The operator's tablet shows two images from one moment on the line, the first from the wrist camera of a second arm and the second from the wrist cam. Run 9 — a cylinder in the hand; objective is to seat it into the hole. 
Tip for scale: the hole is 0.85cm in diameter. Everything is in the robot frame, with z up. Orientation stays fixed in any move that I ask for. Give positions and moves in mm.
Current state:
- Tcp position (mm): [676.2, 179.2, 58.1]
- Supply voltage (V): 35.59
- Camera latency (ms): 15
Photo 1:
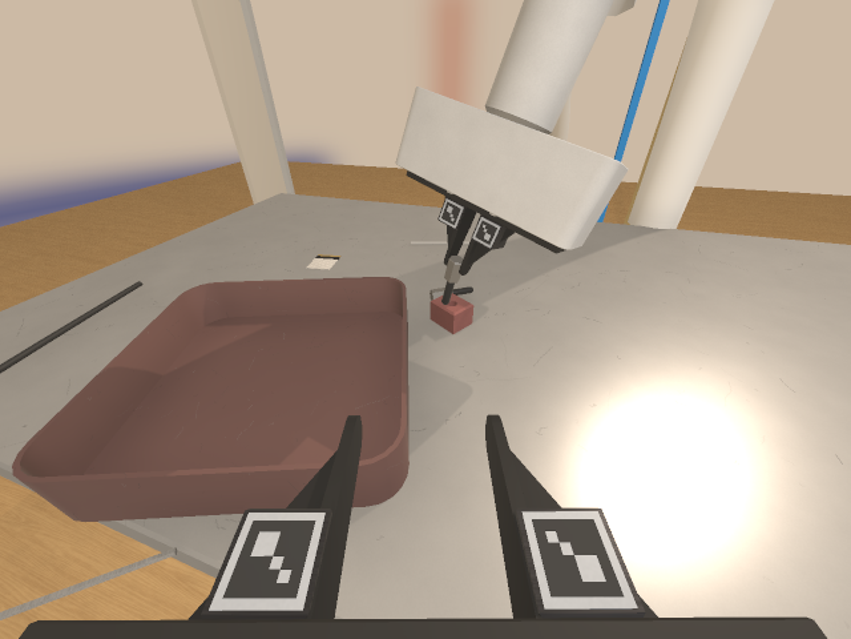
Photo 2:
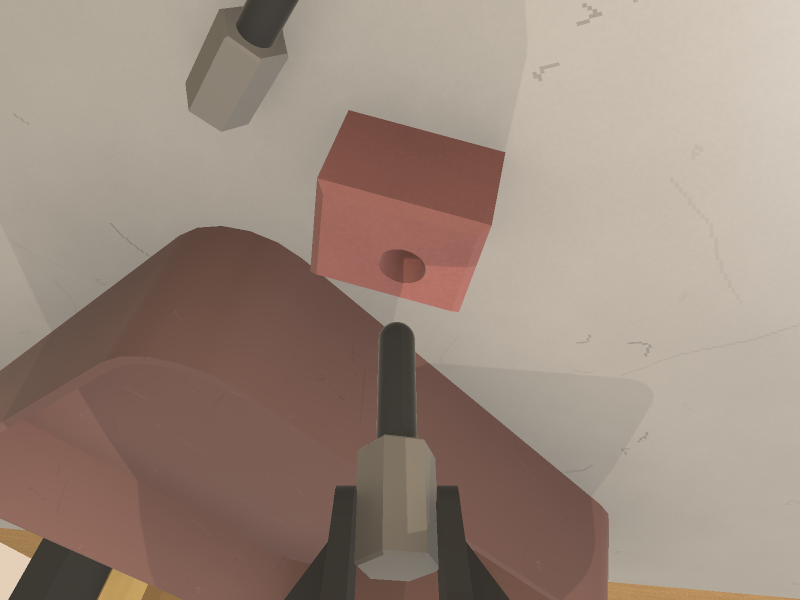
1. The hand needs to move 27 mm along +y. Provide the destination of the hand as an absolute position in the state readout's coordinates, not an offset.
[676.2, 206.2, 58.1]
